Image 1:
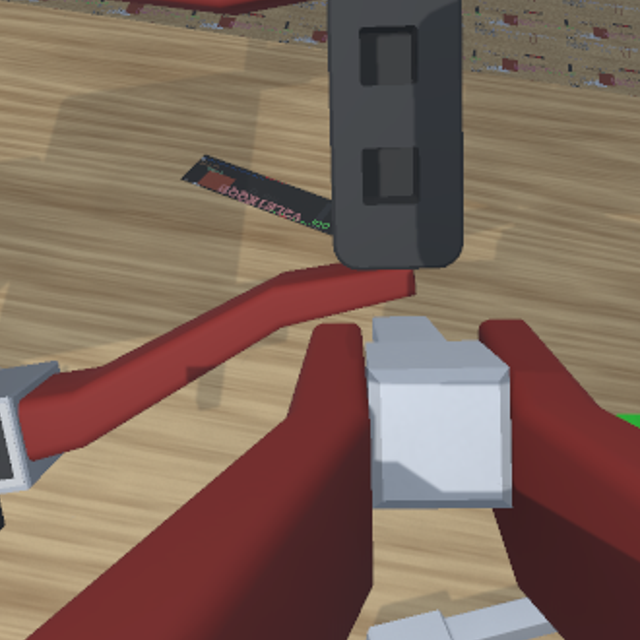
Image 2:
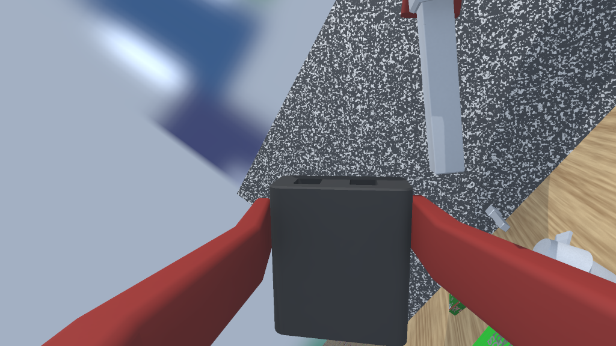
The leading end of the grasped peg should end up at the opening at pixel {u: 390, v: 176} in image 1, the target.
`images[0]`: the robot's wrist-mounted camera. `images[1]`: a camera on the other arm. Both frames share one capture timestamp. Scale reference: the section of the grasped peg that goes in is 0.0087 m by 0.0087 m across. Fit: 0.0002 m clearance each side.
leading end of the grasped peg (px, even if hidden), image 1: (400, 343)
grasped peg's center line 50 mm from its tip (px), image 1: (421, 394)
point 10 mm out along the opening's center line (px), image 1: (394, 180)
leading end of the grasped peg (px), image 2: (446, 171)
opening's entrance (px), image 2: (363, 182)
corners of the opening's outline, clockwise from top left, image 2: (350, 179), (376, 179), (378, 185), (349, 184)
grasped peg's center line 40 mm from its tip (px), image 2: (436, 43)
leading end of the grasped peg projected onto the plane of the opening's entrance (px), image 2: (445, 183)
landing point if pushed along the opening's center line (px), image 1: (398, 337)
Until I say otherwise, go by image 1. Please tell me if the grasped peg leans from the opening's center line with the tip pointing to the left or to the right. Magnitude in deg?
right, 1 degree
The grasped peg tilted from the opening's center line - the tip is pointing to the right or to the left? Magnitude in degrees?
right, 1 degree
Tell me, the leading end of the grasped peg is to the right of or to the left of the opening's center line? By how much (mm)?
right, 1.6 mm
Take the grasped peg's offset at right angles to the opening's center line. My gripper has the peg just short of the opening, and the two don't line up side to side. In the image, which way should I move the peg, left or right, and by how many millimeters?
Left, 1.6 mm
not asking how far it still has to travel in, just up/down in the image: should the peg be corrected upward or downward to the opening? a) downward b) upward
b
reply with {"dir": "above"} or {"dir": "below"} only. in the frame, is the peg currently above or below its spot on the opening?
{"dir": "below"}
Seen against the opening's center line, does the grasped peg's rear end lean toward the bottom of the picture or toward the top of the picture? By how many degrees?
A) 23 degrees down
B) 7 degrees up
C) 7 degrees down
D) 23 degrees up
B
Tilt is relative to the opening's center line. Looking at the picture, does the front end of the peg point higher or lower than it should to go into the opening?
lower
